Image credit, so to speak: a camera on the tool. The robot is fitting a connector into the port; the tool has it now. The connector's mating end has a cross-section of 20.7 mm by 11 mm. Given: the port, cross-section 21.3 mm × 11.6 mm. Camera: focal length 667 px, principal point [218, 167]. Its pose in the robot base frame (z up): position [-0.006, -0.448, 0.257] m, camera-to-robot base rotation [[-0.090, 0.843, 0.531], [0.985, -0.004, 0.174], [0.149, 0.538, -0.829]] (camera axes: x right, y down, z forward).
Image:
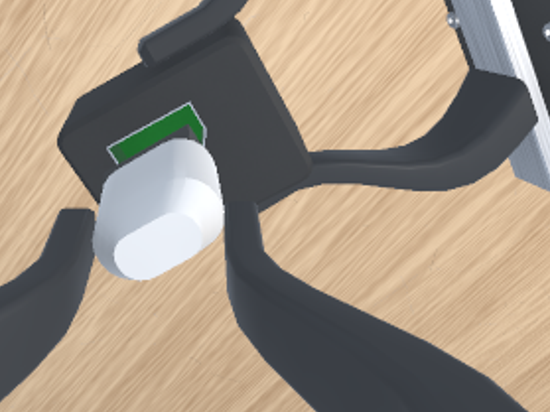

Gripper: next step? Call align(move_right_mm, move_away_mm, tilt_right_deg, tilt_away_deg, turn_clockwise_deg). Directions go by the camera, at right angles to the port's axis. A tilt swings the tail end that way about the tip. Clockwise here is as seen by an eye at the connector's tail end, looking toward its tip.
align(-0.1, 0.0, -2, 1, 1)
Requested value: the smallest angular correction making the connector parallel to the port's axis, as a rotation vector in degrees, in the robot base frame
[2, 1, 0]
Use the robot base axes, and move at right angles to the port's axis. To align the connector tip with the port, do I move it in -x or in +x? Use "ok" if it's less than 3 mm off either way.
ok
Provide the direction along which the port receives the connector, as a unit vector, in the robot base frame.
[0.16, 0.12, -0.98]
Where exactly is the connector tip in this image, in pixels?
[159, 168]
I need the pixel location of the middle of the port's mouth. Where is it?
[161, 147]
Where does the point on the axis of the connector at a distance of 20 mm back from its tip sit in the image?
[158, 209]
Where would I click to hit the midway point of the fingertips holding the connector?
[159, 222]
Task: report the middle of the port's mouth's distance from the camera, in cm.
15.4 cm
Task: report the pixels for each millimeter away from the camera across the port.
4.1
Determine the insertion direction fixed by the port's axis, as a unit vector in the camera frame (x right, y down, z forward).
[-0.04, -0.39, 0.92]
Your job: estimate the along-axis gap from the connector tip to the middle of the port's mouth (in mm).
12
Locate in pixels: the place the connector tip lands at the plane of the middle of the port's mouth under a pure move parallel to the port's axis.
[161, 147]
